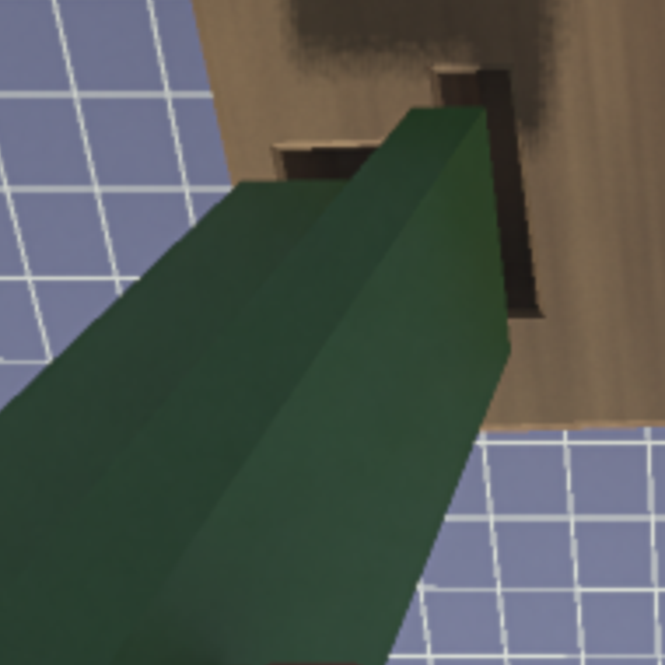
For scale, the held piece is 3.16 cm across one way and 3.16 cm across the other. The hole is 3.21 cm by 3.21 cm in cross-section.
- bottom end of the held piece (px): (374, 235)
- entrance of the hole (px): (405, 200)
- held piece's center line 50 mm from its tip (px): (260, 394)
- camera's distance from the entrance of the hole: 22.2 cm
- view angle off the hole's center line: 20°
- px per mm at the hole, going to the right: 7.4
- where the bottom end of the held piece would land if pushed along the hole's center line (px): (401, 205)
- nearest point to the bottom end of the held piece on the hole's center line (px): (379, 229)
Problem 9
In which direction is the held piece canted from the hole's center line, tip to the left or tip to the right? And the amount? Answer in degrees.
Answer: 0°
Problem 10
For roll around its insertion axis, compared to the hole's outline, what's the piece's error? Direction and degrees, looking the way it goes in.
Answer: Clockwise 2°
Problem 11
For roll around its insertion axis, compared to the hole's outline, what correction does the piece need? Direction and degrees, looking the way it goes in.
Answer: Counterclockwise 2°
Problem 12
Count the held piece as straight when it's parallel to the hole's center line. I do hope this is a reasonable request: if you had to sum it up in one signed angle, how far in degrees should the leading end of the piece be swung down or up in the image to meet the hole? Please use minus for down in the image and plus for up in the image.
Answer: -3°
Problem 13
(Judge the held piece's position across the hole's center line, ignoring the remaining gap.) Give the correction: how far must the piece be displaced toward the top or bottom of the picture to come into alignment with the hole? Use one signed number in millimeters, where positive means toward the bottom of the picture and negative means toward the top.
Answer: -0.7 mm
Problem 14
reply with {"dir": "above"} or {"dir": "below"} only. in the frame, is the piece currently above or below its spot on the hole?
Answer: {"dir": "below"}
